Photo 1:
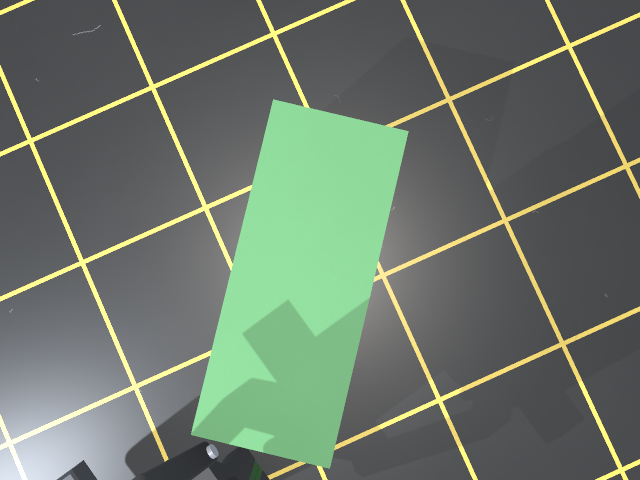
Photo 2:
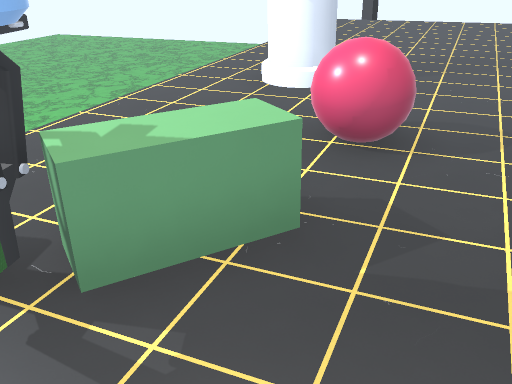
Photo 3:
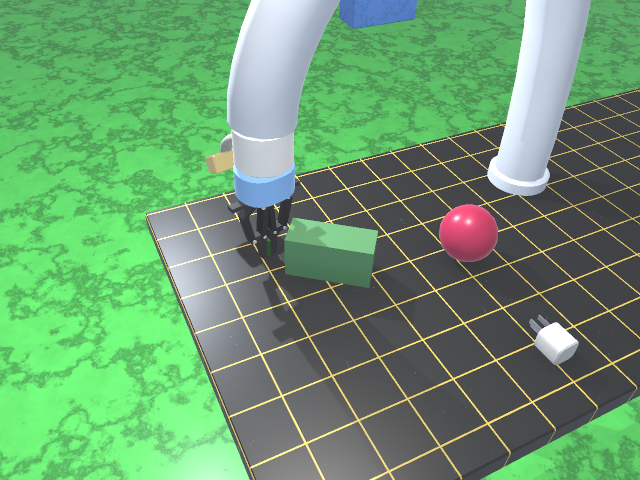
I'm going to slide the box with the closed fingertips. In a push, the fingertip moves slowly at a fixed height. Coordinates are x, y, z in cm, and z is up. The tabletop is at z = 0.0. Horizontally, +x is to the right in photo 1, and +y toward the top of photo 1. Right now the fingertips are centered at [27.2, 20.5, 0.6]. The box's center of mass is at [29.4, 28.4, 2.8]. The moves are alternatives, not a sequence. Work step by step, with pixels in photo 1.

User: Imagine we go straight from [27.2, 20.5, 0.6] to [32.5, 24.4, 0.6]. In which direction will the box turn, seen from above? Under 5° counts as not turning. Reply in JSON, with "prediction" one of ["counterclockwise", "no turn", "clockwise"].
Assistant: Center of mass: [304, 277]
Path: [250, 471] to [382, 374]
Looking along the push, its line passes 5.1 cm right of the center of mass.
Pushing on the right turns it counterclockwise.
Answer: {"prediction": "counterclockwise"}

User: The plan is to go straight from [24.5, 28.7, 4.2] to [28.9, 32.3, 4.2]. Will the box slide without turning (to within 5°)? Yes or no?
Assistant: Center of mass: [304, 277]
Path: [156, 271] to [287, 167]
Looking along the push, its line passes 3.3 cm left of the center of mass.
Pushing on the left turns it clockwise.
Answer: No

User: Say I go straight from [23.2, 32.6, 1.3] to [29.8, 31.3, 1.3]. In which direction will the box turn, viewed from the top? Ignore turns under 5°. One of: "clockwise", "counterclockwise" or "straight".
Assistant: Center of mass: [304, 277]
Path: [152, 172] to [315, 203]
Looking along the push, its line passes 2.9 cm left of the center of mass.
Pushing on the left turns it clockwise.
Answer: clockwise

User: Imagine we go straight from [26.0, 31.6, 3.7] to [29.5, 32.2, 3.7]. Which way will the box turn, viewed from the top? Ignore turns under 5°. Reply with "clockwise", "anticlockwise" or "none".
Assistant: Center of mass: [304, 277]
Path: [205, 189] to [306, 171]
Looking along the push, its line passes 3.7 cm left of the center of mass.
Pushing on the left turns it clockwise.
Answer: clockwise
